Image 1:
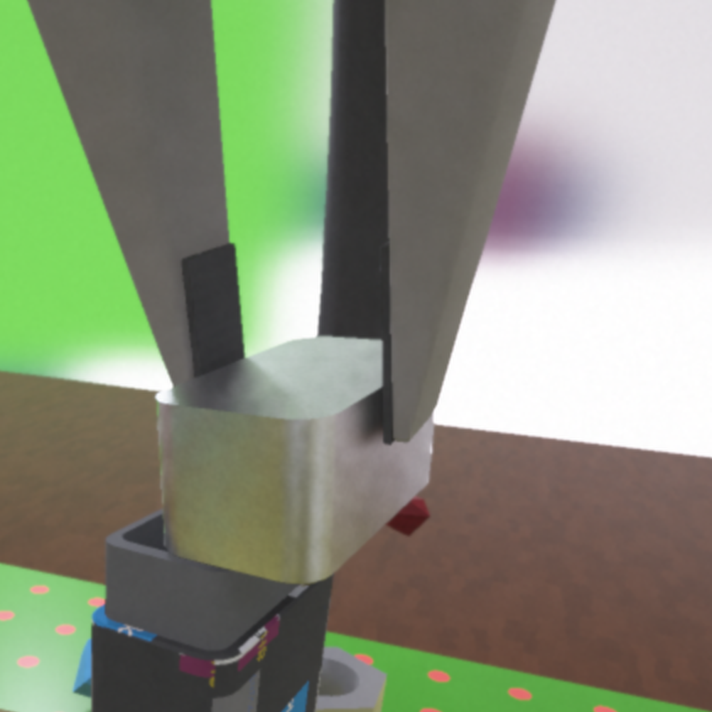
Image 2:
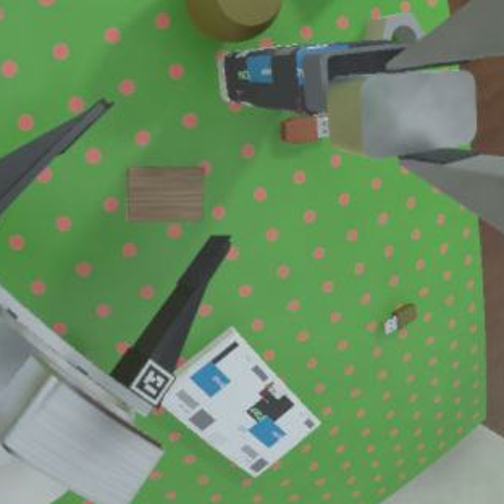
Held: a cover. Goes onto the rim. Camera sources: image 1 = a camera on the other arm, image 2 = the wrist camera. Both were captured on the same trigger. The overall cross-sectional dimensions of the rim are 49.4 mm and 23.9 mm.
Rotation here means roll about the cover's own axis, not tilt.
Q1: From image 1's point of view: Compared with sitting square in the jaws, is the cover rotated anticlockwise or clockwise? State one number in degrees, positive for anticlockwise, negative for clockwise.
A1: -4

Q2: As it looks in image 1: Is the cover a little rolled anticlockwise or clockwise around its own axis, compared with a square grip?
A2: Clockwise

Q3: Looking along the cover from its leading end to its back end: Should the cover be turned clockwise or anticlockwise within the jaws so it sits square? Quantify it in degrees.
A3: Clockwise, 4°

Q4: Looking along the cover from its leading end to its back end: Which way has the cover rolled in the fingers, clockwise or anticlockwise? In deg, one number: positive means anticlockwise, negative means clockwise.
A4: 4
